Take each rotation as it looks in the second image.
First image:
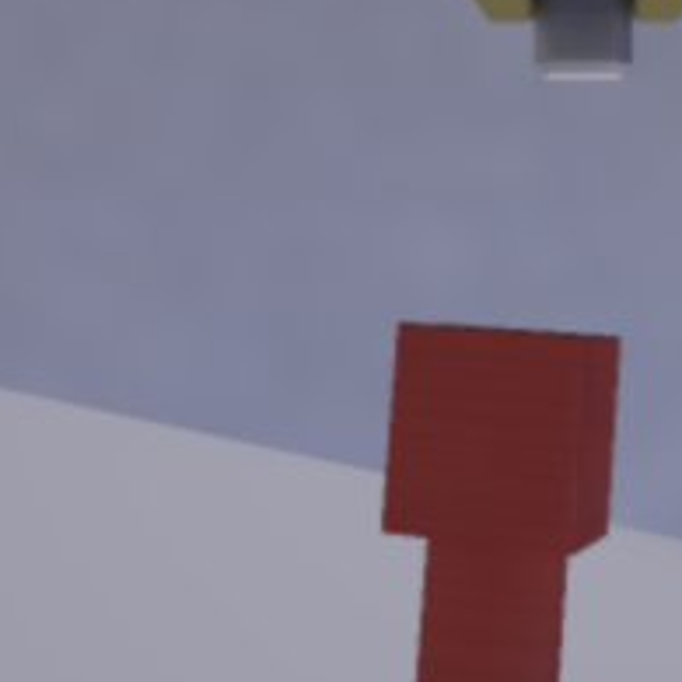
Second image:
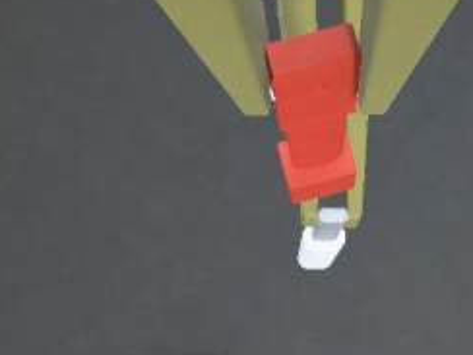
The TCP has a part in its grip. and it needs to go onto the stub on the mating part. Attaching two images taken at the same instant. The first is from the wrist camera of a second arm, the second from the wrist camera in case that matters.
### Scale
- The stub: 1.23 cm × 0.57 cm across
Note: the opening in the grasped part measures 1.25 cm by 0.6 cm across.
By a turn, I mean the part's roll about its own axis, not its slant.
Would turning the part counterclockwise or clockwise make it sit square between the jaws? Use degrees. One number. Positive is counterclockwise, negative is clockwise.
-15
